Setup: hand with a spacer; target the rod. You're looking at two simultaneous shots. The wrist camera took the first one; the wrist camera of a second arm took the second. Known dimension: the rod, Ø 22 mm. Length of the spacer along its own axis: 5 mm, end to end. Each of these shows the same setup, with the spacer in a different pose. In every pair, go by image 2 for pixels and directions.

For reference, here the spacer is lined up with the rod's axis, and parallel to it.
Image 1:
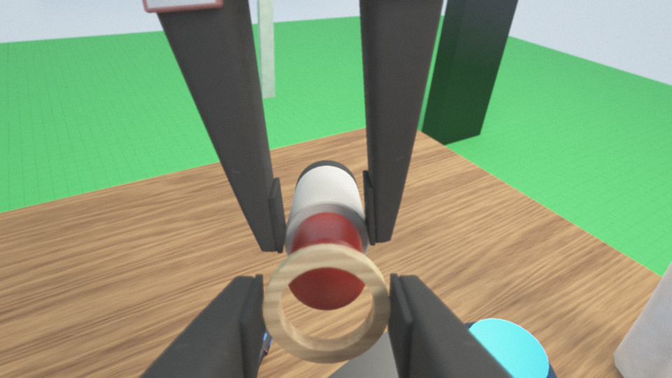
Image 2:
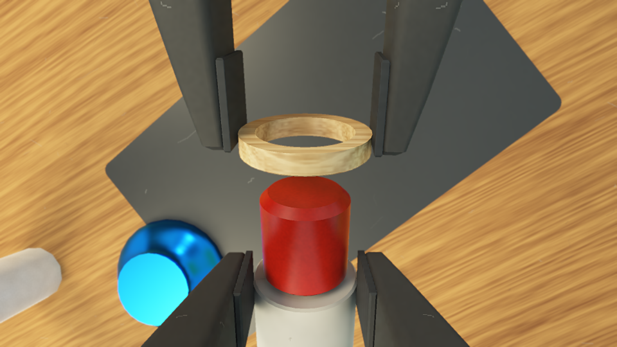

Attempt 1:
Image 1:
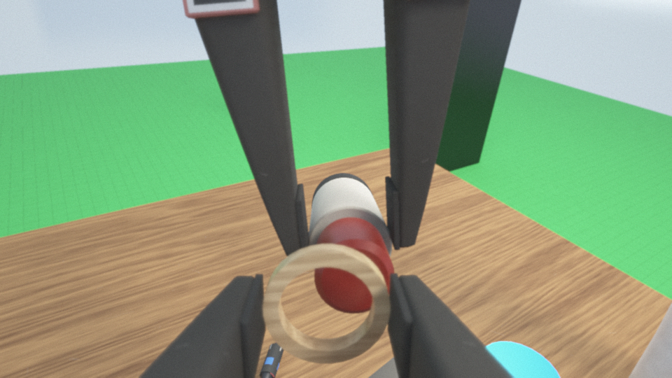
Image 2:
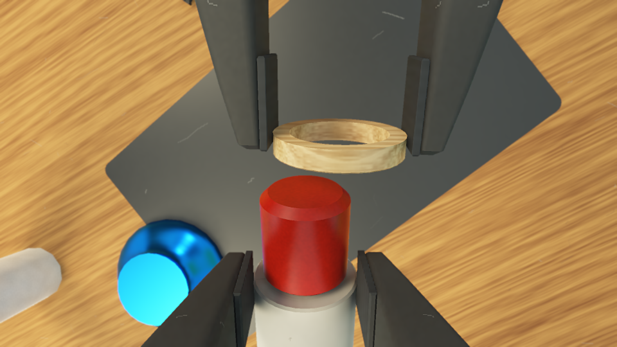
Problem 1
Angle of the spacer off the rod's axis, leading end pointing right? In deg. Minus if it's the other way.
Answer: 0
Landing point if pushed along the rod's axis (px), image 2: (336, 190)
